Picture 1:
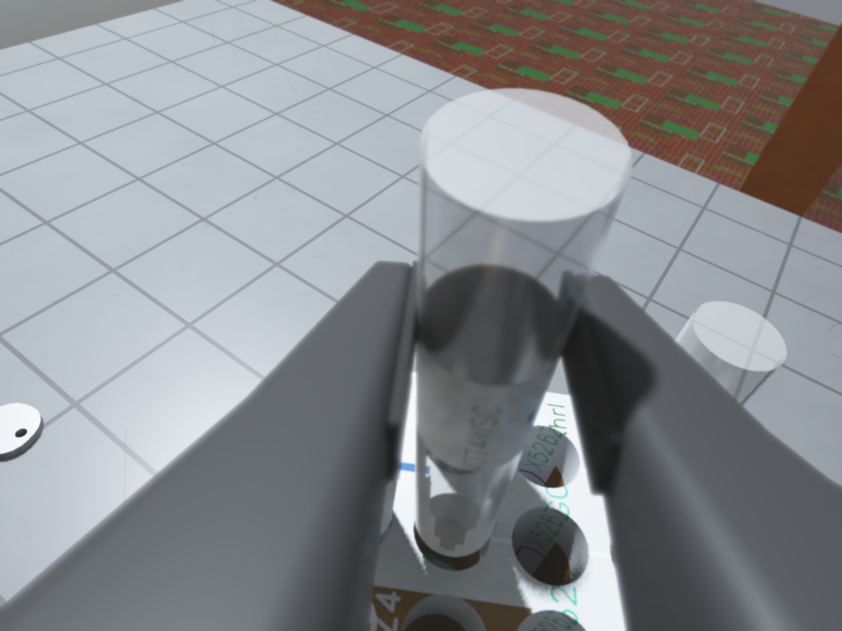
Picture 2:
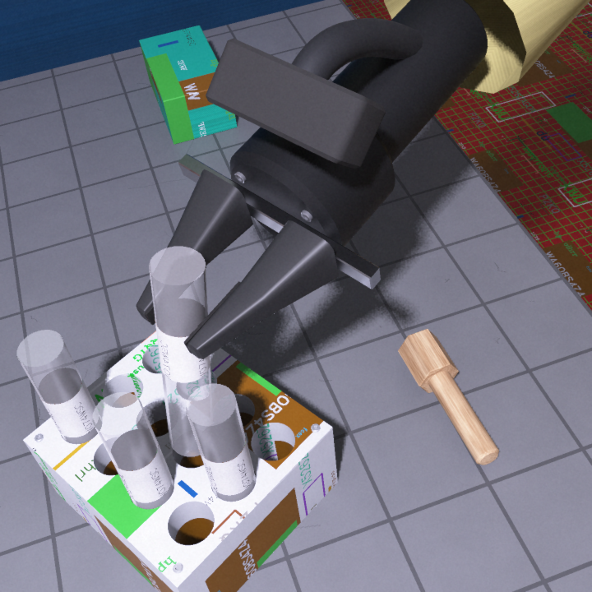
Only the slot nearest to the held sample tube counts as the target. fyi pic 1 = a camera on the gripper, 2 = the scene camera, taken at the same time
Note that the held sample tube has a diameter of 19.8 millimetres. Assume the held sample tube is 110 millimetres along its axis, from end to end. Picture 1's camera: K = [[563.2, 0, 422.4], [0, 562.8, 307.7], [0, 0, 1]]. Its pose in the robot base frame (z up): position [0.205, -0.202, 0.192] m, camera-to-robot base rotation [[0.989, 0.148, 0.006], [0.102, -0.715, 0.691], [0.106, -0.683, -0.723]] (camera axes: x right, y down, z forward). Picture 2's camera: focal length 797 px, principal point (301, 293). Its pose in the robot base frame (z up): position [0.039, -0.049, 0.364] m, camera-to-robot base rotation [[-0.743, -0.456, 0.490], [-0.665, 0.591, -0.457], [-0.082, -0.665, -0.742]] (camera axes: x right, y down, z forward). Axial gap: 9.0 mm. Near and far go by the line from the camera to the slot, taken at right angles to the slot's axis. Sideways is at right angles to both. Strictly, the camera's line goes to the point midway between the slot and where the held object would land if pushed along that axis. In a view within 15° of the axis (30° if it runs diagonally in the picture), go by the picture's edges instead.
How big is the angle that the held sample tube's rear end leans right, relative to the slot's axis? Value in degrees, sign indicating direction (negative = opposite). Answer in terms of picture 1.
-3
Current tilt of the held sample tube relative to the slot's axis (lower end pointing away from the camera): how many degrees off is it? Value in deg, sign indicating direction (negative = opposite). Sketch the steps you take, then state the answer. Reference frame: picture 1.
If it were straight, the held sample tube would be seen about 25° from end-on
It's seen about 18° from end-on
Its rear end leans 25 - 18 = 7° closer to the camera, so its lower end points farther from the camera
Final answer: 7
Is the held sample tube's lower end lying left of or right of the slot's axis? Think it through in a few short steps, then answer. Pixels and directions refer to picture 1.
Lower end at (453, 515), slot at (452, 530)
Gap along the axis ≈ 9.0 mm
Pushed straight in, it lands at (448, 530)
Its miss has a component of 3.0 px left
Scale that way ≈ 3.92 px/mm
Offset = 3.0 / 3.92 = 0.8 mm
Final answer: left
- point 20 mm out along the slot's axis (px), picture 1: (464, 496)
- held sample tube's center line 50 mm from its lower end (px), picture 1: (470, 427)
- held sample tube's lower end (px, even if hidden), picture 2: (191, 439)
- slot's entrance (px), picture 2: (194, 448)
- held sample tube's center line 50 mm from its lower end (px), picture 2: (186, 370)
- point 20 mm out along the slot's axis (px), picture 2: (185, 425)
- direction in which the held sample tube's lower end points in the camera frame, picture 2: [-0.05, 0.69, 0.72]
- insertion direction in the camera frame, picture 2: [0.08, 0.67, 0.74]
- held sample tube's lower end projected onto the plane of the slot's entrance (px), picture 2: (195, 449)
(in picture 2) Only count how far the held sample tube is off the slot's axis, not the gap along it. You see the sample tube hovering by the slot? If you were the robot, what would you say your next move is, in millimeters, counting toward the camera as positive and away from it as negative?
-0.7 mm
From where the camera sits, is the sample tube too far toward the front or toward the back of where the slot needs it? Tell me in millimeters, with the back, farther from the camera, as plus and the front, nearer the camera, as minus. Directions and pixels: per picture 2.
-0.7 mm
